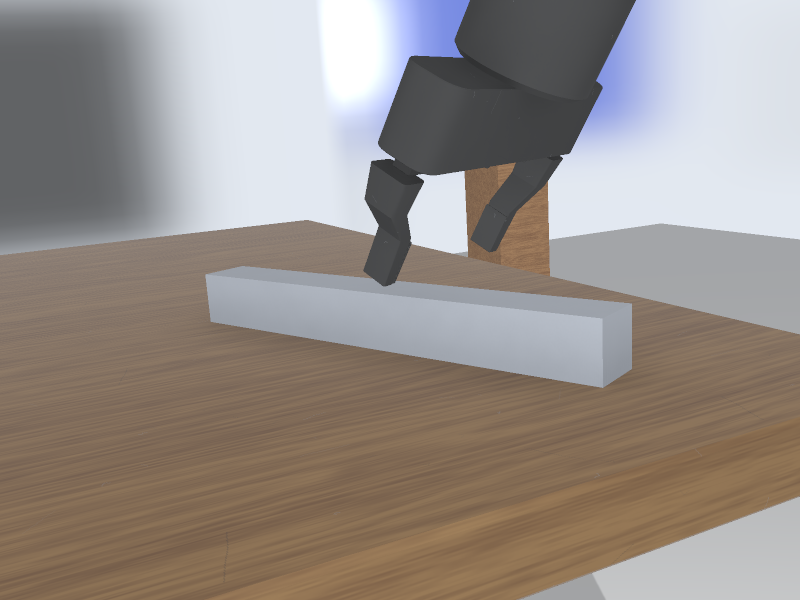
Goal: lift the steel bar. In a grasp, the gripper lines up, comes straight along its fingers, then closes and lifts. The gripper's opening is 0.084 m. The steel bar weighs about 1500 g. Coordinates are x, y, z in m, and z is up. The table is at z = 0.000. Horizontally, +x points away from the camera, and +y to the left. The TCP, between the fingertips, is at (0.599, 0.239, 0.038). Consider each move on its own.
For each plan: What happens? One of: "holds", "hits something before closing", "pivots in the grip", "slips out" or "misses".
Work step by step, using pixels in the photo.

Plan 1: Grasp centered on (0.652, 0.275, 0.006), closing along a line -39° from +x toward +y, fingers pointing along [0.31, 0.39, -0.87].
Open fingertips: (320, 319) and (417, 288)
Their height above the table: 0.006 m
Way in: a finger hits the steel bar at (335, 286).
Answer: hits something before closing

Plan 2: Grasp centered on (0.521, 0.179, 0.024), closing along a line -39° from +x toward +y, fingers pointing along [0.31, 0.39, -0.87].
Open fingertips: (543, 343) and (636, 297)
Their height above the table: 0.024 m
Way in: clear.
The fingers overlap it by 0.008 m from their tips.
Width at the pads: 0.026 m
Once gripped, the pads press on it head-on.
Weight: about 1500 g
Center of mass: (385, 314)
That's more twist than the pads can resist.
Answer: pivots in the grip

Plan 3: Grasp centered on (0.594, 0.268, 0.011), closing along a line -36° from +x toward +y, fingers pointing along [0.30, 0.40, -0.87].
Open fingertips: (323, 341) and (427, 302)
Their height above the table: 0.011 m
Way in: clear.
The fingers overlap it by 0.024 m from their tips.
Width at the pads: 0.028 m
Once gripped, the pads press on it head-on.
Weight: about 1500 g
Center of mass: (385, 314)
The pads can hold that.
Answer: holds
